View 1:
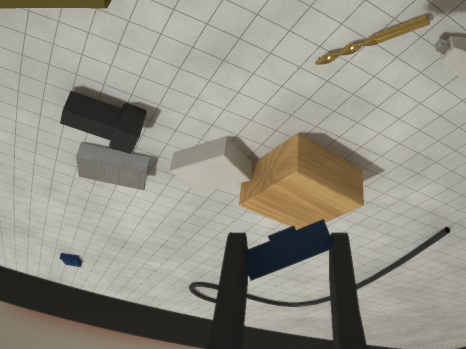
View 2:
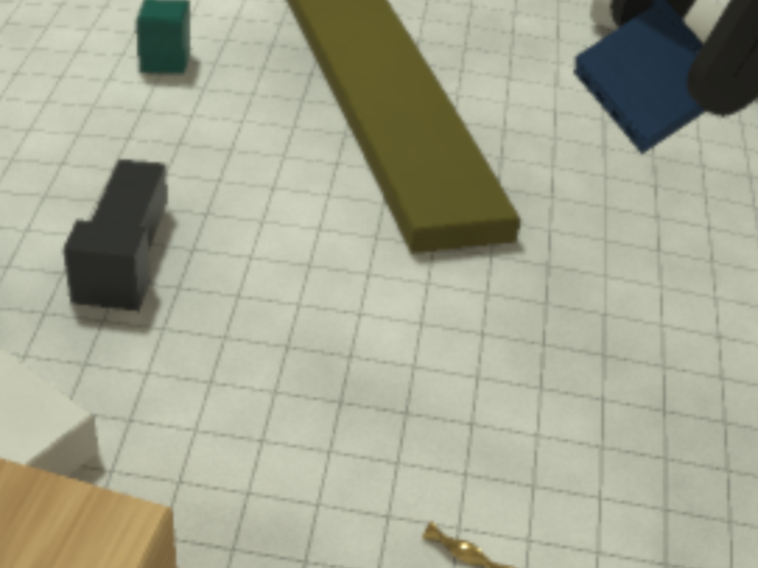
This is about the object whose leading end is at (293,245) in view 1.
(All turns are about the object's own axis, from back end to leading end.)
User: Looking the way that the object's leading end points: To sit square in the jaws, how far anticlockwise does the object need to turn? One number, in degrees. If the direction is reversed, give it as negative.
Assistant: -22
